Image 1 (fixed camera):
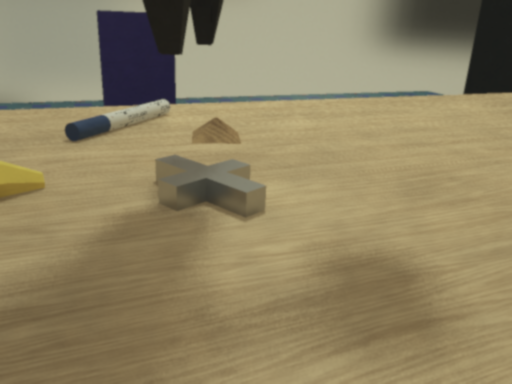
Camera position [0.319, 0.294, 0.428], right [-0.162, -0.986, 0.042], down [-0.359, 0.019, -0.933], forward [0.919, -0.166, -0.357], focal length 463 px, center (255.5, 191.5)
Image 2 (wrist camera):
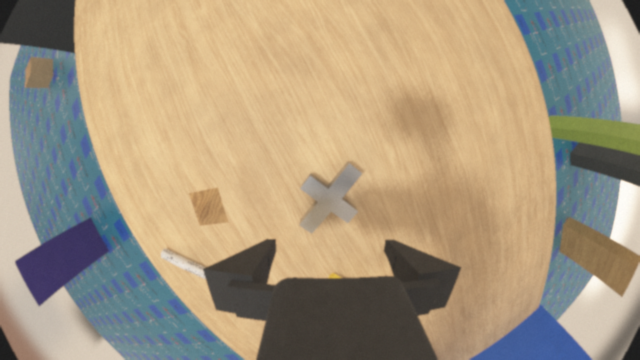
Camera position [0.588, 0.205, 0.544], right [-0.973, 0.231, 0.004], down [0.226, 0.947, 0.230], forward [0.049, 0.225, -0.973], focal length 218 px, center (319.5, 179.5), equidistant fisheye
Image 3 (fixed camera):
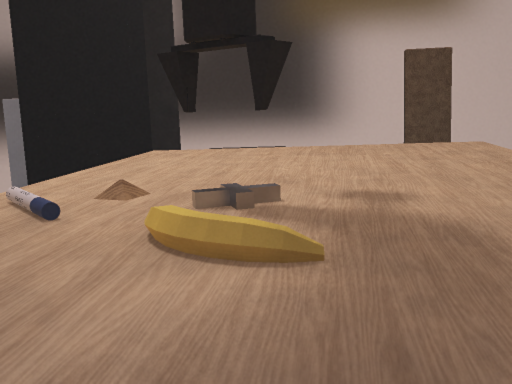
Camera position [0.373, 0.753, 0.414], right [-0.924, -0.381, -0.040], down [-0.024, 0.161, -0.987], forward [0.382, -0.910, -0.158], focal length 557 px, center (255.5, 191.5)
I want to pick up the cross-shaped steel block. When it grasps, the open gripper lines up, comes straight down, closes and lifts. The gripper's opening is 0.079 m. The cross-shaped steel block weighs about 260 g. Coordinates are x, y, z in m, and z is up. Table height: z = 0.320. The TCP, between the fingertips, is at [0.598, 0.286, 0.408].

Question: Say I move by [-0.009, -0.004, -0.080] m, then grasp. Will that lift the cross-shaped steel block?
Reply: Yes

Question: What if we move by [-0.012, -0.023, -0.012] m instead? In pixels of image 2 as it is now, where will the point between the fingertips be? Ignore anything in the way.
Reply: [339, 208]

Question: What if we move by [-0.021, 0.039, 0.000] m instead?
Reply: [366, 279]

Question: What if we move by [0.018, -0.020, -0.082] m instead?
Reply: [306, 193]

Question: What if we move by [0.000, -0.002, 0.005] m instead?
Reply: [330, 247]

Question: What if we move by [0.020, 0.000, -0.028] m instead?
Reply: [305, 234]

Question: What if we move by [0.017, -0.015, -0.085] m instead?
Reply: [308, 196]

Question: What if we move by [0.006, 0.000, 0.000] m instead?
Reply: [323, 247]

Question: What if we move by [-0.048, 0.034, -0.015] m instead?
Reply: [393, 256]
